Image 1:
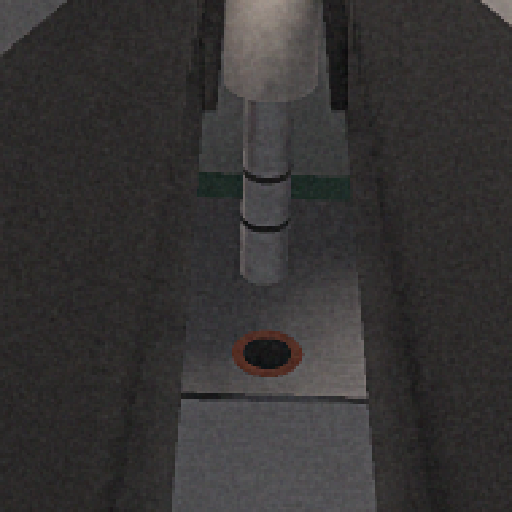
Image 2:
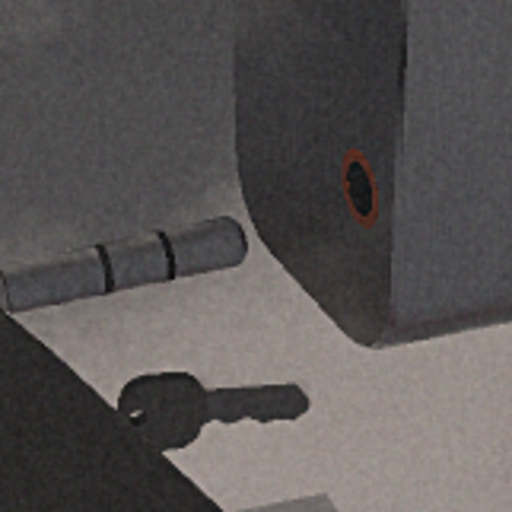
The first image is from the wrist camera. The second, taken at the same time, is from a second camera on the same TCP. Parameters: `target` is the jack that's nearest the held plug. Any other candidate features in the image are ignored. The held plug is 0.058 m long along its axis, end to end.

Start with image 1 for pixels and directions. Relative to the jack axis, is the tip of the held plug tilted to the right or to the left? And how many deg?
0°
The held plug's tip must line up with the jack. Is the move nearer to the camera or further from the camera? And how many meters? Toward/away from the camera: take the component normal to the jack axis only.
0.004 m further
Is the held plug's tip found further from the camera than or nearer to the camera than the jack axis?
nearer
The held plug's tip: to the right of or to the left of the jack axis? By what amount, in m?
0.001 m left
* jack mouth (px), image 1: [267, 353]
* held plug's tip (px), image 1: [263, 275]
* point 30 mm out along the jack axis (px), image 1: [274, 171]
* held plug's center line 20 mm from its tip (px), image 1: [267, 147]
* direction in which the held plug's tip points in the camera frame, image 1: [-0.03, 0.92, 0.38]
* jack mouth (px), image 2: [360, 188]
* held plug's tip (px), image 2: [240, 239]
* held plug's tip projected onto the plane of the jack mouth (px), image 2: [376, 210]
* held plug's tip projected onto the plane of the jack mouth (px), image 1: [259, 373]
